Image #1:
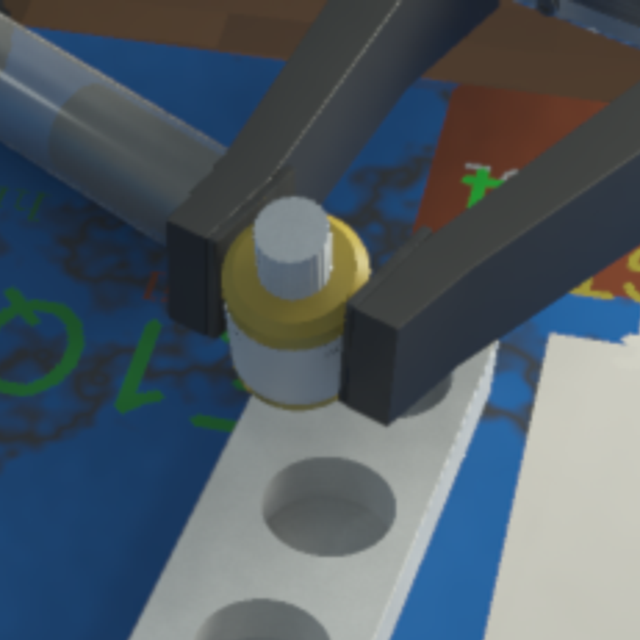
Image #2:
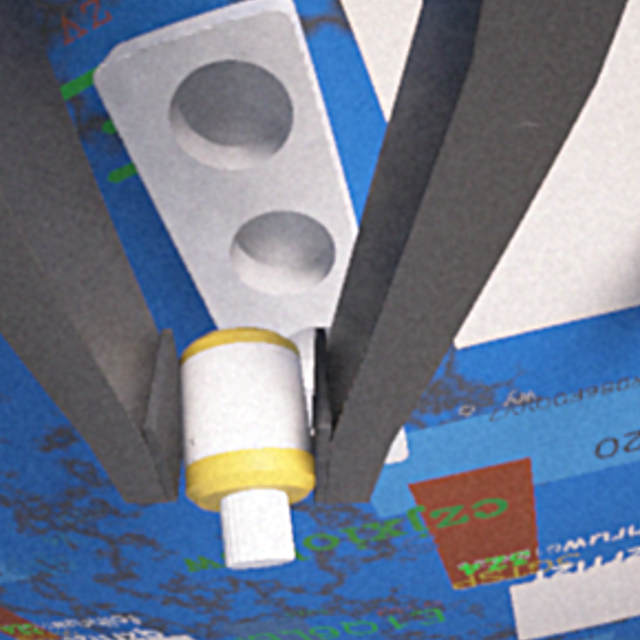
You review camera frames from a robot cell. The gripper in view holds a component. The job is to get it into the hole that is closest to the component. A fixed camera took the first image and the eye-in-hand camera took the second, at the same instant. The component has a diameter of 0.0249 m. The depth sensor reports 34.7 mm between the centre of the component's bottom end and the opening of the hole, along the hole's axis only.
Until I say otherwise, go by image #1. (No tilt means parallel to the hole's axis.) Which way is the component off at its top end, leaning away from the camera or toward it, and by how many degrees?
Toward the camera, 18°
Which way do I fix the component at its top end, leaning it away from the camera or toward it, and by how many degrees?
Away from the camera, 18°
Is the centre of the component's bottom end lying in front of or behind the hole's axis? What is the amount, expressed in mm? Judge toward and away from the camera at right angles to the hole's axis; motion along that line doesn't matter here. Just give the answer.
Behind, 5.4 mm
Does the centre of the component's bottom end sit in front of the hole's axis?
No
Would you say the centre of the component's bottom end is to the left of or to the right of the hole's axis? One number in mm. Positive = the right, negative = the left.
-7.0
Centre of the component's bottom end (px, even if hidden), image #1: [301, 354]
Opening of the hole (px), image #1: [328, 505]
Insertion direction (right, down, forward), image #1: [0.06, 0.60, 0.79]
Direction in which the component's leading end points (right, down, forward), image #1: [0.15, 0.33, 0.93]
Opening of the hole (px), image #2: [283, 254]
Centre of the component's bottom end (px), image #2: [238, 352]
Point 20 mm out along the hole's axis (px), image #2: [282, 307]
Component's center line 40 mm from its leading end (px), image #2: [258, 547]
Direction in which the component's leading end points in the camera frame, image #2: [-0.12, -0.94, 0.30]
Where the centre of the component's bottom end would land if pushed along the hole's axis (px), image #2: [247, 252]
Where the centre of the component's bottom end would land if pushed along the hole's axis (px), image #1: [294, 483]
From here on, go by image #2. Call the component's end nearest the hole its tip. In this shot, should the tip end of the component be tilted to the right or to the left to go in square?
It should be tilted to the right.
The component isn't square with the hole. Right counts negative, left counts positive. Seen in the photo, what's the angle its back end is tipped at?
-8°
